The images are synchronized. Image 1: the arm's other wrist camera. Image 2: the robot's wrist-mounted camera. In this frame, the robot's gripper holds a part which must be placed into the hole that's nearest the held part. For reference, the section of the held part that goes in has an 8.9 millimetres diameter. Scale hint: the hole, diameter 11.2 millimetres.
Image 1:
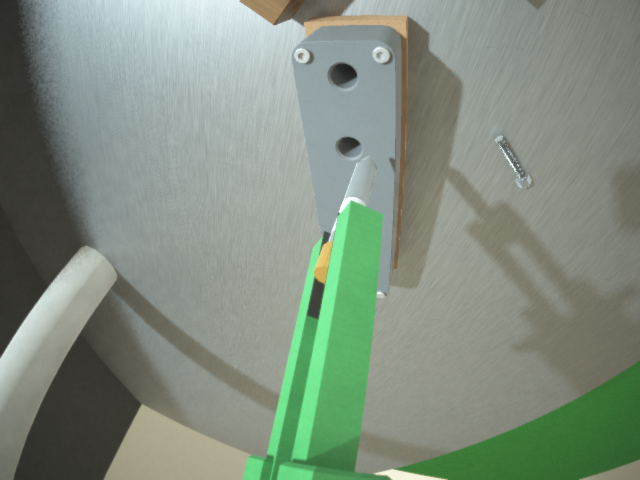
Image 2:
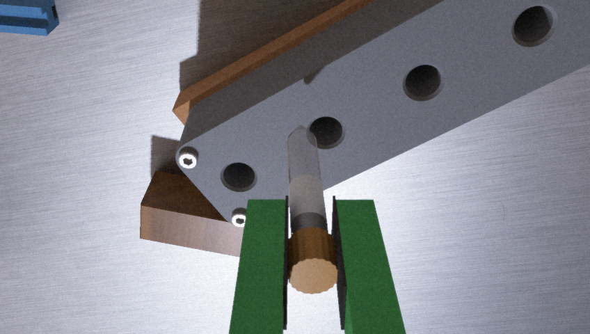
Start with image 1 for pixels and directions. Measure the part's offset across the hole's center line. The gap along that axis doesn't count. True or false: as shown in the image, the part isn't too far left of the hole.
True

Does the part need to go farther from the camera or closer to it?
Farther from the camera, by 6.5 mm.

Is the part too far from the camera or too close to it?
Too close to the camera, by 6.5 mm.

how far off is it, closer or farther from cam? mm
closer, 6.5 mm

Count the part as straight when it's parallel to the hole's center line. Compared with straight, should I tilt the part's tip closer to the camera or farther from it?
Farther from the camera.

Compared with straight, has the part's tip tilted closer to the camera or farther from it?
Closer to the camera.

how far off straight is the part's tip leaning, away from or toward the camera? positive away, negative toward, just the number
-2°
